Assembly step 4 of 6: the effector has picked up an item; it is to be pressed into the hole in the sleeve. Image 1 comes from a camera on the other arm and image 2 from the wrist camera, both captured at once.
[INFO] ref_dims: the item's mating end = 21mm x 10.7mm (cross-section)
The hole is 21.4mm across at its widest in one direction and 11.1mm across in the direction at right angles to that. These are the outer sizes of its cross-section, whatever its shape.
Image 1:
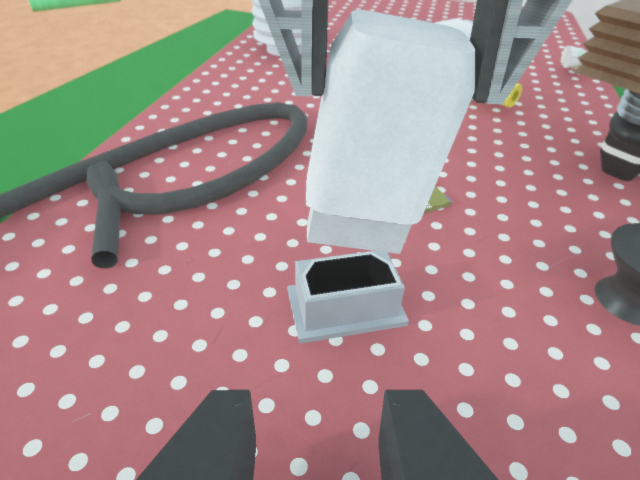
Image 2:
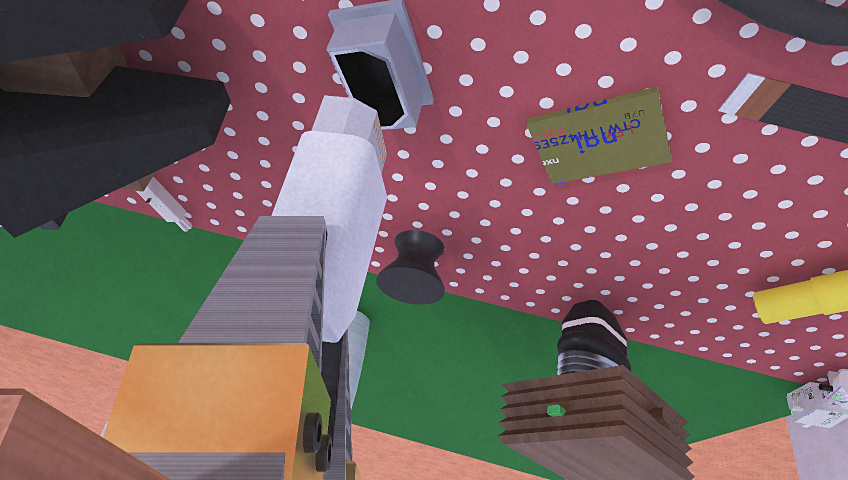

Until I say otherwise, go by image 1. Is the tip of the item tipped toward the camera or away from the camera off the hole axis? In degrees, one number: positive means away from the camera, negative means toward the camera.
+1.1

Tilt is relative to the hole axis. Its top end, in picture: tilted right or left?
right

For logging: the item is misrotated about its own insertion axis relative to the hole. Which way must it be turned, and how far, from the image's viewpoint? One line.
counterclockwise 12.1 degrees

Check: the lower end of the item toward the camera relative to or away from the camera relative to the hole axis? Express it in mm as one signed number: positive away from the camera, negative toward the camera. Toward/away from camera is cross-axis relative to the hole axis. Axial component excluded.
-0.2

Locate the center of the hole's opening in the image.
[348, 273]

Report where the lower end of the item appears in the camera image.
[352, 232]

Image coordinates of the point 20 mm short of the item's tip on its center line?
[374, 159]

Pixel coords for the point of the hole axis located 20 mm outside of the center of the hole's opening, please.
[354, 208]

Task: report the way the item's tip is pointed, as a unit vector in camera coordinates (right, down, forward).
[-0.17, 0.72, 0.67]

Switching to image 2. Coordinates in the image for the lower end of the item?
[359, 130]

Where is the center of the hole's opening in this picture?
[373, 91]

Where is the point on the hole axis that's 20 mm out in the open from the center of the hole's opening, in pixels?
[352, 151]

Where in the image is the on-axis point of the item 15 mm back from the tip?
[341, 186]

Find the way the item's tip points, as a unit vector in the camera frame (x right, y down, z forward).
[0.19, -0.87, 0.45]

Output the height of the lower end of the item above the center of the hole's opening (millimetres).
13.3

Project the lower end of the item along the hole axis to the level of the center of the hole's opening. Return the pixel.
[372, 91]

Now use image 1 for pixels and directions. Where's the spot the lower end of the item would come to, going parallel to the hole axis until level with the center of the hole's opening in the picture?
[348, 273]

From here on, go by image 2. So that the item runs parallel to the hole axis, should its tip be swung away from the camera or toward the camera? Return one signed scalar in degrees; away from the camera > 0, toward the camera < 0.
+8.7

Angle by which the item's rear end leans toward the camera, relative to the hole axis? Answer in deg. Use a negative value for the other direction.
-8.7
